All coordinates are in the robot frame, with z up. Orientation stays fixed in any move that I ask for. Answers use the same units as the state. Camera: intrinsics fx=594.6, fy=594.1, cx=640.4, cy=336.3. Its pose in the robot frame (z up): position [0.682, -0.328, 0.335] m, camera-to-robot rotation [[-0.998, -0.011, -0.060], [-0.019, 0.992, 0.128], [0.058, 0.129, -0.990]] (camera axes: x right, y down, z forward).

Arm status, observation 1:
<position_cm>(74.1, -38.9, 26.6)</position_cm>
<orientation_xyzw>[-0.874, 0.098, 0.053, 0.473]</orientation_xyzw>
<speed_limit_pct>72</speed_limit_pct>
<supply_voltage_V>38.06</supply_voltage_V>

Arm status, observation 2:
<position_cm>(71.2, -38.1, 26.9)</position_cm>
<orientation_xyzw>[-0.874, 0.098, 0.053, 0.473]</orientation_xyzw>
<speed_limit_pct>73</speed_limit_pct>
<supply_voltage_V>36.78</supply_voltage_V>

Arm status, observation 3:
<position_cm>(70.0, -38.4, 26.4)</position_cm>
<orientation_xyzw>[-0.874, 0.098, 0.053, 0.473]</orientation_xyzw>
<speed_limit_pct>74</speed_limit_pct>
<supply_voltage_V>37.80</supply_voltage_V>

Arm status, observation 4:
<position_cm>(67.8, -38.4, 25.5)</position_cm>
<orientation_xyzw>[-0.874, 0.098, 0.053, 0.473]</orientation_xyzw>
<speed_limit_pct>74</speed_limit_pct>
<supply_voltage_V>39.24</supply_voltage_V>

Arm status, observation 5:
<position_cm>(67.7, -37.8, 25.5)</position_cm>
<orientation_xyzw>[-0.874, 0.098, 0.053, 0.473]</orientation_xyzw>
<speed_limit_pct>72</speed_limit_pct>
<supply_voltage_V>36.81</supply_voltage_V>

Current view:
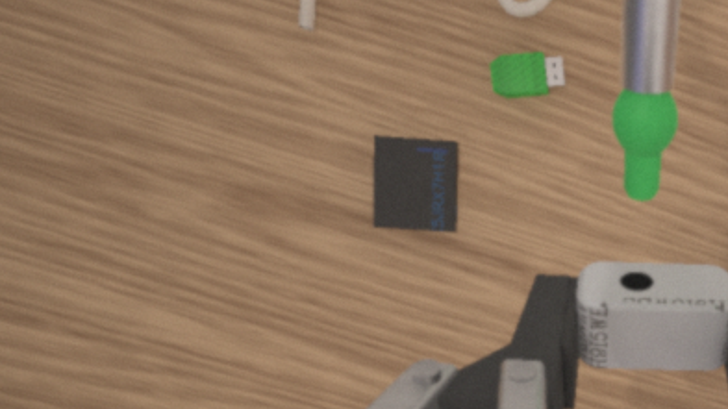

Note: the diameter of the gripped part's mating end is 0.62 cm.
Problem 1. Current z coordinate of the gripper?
25.5 cm
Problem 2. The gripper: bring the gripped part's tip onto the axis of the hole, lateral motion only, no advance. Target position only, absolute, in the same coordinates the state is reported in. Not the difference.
(67.7, -37.8, 25.5)
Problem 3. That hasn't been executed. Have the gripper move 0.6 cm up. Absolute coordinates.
(67.7, -37.8, 26.1)
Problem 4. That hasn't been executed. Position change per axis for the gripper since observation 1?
(-6.4, 1.1, -1.1)
